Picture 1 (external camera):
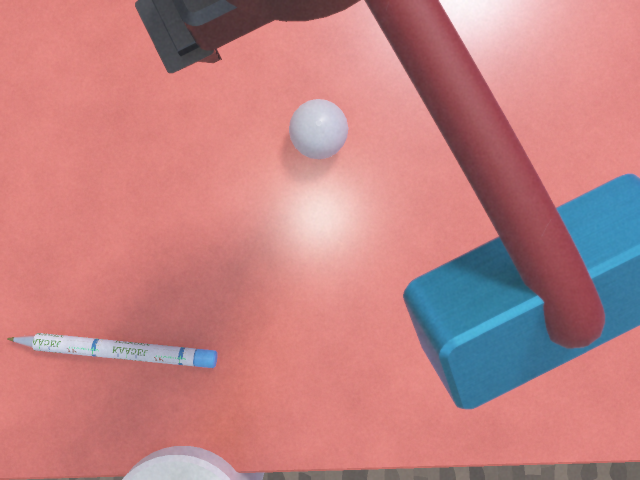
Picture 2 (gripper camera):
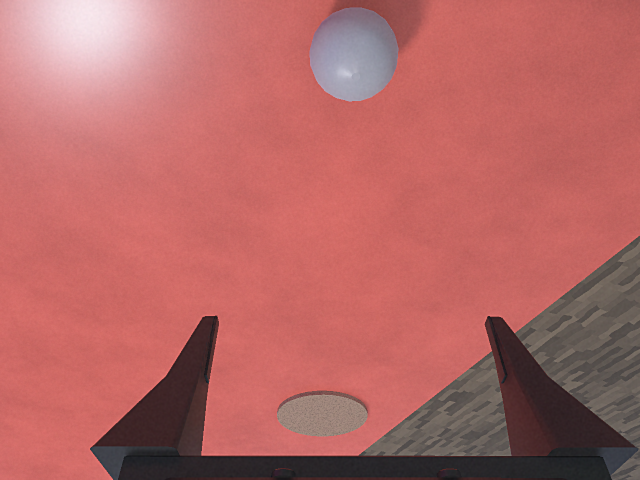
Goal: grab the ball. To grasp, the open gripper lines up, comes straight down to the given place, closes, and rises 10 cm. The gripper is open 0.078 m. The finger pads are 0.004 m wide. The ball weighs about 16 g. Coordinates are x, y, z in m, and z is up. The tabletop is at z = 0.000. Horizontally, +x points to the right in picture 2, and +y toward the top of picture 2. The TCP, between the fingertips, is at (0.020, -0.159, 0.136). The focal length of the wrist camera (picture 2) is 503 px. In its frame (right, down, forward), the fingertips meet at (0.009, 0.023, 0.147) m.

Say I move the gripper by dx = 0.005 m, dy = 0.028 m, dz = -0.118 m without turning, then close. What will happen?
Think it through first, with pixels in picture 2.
Open fingertips: (261, 49) and (448, 49)
Their height above the table: 0.018 m
Way in: clear.
The fingers overlap it by 0.019 m from their tips.
Width at the pads: 0.036 m
Once gripped, the pads press on it head-on.
Weight: about 16 g
Center of mass: (353, 55), 0.003 m horizontally from the middle of where it's gripped
The pads can hold that.
Answer: It's held firmly, and lifts cleanly.

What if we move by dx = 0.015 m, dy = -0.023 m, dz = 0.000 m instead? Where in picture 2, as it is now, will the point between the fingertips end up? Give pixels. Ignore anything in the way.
(396, 362)

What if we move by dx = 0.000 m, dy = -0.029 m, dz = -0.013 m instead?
(346, 339)

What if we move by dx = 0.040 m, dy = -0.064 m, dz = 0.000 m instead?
(448, 419)

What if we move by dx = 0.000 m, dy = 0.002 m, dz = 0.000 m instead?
(352, 314)

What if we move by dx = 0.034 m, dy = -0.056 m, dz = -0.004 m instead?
(434, 398)

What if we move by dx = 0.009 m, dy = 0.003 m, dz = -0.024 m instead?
(378, 252)

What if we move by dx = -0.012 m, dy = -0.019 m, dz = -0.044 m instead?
(311, 253)
